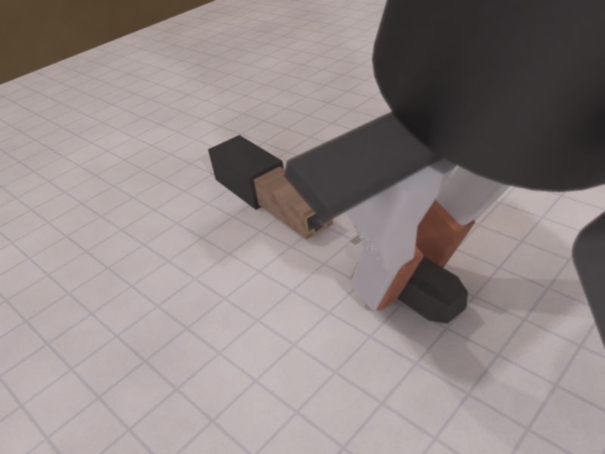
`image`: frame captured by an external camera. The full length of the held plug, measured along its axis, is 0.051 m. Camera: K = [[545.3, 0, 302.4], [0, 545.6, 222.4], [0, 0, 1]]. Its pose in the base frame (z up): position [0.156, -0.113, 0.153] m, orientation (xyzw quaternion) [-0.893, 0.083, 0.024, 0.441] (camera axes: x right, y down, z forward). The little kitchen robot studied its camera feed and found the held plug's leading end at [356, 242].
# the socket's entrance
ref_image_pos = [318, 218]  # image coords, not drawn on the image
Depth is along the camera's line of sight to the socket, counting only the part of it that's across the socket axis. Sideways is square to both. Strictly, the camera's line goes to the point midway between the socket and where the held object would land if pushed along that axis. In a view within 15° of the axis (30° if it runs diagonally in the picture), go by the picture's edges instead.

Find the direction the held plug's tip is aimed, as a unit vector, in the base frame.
[-0.52, 0.85, 0.00]
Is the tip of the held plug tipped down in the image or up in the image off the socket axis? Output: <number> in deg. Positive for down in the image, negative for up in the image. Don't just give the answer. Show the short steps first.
Tip at [356, 242]
50 mm back along its center line: [455, 306]
If it were straight, that would be at [454, 308]
The difference has a component of 2.2 px up in the image
At about 2.9 px/mm, that's 2.2 / 2.9 = 0.8 mm
Its tail end leans asin(0.8 / 50) = 1° that way, so its tip points down in the image
Final answer: 1
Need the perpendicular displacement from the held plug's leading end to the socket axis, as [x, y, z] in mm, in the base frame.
[-0.7, -0.4, 0.0]
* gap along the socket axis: 23.2 mm
